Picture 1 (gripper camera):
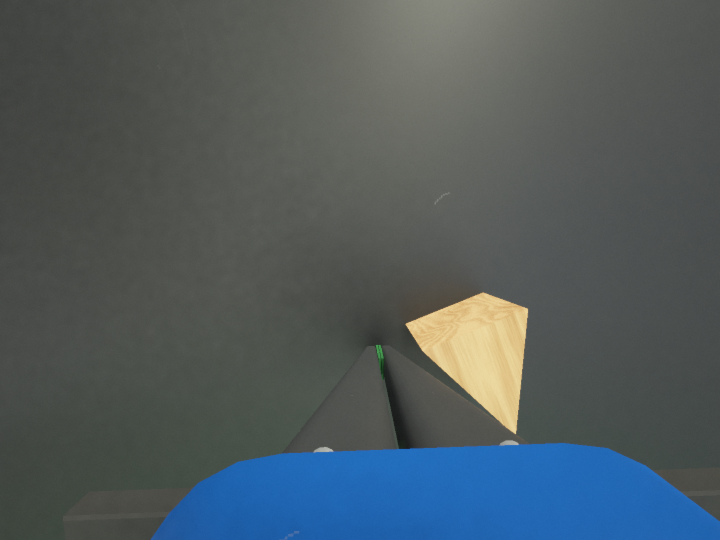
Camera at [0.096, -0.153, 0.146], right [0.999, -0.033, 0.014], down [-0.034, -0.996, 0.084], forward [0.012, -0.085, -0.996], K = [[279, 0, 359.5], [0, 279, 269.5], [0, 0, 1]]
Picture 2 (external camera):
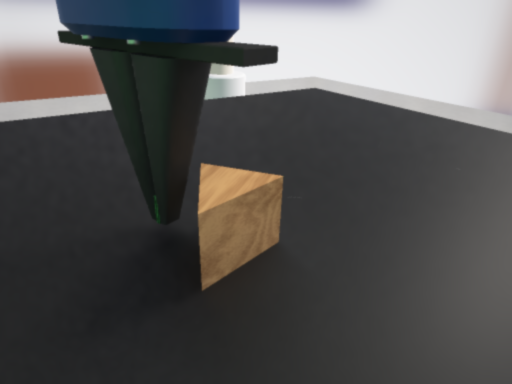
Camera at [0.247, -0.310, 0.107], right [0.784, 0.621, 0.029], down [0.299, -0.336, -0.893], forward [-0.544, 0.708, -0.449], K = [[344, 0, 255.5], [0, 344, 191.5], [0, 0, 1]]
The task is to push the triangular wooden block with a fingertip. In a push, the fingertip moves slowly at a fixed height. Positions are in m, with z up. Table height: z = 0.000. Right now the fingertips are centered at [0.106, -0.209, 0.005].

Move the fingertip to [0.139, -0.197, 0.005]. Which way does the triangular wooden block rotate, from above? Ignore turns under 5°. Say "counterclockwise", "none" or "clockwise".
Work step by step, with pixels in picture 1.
The push goes from [378, 354] to [441, 329].
In picture 1, it goes mostly right.
The center of mass is at [469, 348]. Projected to the push's height, it's at [457, 338].
The push's line passes above the center of mass.
Pushing right, above the center of mass, turns it clockwise.
Answer: clockwise
